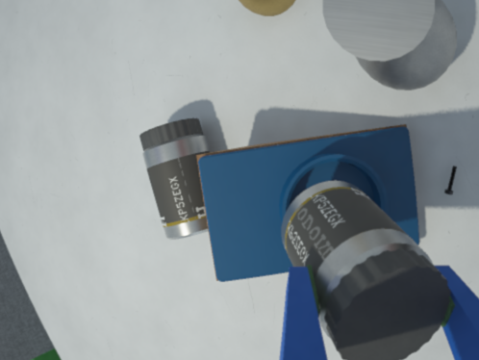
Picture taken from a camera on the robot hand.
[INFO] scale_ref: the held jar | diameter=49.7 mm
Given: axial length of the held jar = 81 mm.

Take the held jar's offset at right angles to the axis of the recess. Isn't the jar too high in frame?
No
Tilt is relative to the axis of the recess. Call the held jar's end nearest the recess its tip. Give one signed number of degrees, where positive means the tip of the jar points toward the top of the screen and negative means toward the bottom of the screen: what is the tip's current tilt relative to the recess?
15
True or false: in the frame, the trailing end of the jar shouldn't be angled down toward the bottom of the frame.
True
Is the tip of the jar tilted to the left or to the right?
The tip is tilted to the left.
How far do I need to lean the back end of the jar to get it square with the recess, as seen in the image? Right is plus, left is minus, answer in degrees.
-8°
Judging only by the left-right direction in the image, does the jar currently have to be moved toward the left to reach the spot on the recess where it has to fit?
No
